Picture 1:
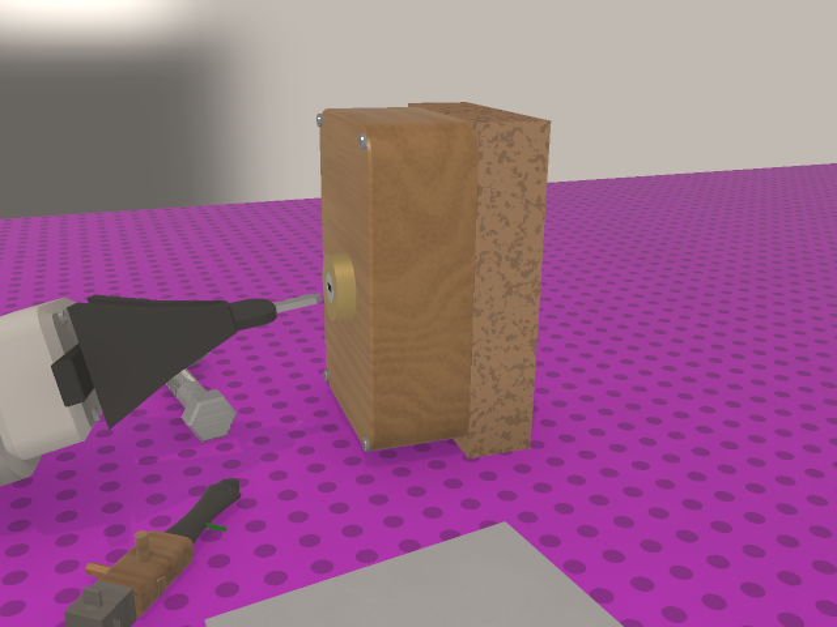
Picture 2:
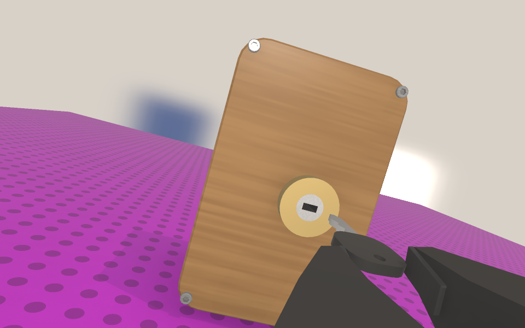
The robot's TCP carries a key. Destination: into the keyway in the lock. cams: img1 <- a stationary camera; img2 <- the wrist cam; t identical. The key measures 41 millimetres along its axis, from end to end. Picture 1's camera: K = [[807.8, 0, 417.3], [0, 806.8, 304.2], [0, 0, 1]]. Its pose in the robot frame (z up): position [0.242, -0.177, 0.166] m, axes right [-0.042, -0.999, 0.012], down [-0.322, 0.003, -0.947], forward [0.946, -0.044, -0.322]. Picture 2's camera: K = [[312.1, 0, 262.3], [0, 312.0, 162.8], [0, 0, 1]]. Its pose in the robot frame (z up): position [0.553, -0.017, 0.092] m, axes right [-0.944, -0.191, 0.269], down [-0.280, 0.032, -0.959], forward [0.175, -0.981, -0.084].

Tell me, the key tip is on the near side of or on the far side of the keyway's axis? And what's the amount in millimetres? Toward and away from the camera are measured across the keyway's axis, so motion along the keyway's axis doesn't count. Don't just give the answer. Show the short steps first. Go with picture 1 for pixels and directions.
Picture 1: tip at (320, 296), keyway at (329, 287)
Picture 2: tip at (330, 217), keyway at (309, 207)
Let g be the gap along the axis, d the offset away from picture 1's camera, and s the offset downward in picture 1
s ≈ 3.2 mm
In picture 1 it looks 3.8 mm out along the axis: 0.98 g + 0.21 d = 3.8
In picture 2 it looks 3.9 mm across the axis (right is positive): -0.77 d - 0.64 s = 3.9
Solving: g = 5.5 mm, d = -7.7 mm
Answer: 7.7 mm to the near side
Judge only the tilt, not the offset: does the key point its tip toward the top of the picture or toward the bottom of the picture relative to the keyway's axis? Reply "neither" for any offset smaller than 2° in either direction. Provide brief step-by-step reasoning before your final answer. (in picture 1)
Tip at (320, 296)
30 mm back along its center line: (245, 313)
If it were straight, that would be at (242, 303)
The difference has a component of 10.1 px toward the bottom of the picture
At about 2.65 px/mm, that's 10.1 / 2.65 = 3.8 mm
Its tail end leans asin(3.8 / 30) = 7° that way, so its tip points toward the top of the picture
Answer: up
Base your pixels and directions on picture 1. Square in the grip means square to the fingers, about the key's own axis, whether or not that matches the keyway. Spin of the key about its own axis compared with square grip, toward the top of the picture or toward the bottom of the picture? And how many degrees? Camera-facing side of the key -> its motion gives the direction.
15° down
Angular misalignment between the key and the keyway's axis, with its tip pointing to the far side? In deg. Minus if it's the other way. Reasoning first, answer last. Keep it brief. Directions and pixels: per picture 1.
If it were straight, the key would be seen about 79° from end-on
It's seen about 73° from end-on
Its tail end leans 79 - 73 = 6° to the near side, so its tip points to the far side
Answer: 6
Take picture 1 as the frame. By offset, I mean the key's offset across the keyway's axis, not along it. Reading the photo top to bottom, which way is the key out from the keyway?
Toward the bottom
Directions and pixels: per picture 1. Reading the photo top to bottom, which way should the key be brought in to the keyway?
Toward the top
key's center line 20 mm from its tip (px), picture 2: (352, 238)
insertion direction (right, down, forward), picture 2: [-0.08, -0.11, 0.99]
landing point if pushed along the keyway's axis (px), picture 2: (327, 213)
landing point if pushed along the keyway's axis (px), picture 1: (334, 295)
